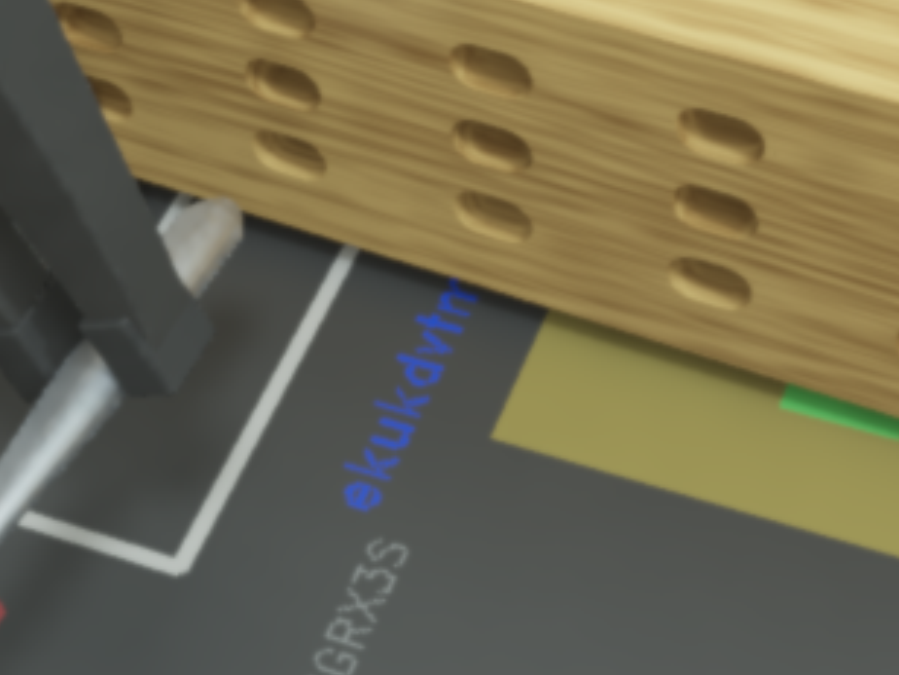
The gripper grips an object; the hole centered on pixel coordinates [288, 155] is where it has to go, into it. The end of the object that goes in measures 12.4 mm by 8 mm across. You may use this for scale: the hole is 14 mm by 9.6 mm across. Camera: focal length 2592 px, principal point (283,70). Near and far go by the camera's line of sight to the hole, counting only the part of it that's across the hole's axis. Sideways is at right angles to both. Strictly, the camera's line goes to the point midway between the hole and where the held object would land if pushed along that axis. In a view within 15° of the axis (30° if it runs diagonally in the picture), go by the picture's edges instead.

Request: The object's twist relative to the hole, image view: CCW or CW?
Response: CCW

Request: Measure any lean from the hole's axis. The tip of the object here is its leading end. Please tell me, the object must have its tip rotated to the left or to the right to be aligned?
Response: To the left.

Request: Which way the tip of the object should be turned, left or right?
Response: It should be turned to the left.

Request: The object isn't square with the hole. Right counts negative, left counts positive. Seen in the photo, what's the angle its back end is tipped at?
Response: 2°

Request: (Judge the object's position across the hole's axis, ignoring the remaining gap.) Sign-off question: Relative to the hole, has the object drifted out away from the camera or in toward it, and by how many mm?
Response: In toward the camera, 8.2 mm

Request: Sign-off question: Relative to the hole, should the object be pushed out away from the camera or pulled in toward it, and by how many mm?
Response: Out away from the camera, 8.2 mm

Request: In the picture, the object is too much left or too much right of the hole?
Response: Too much left
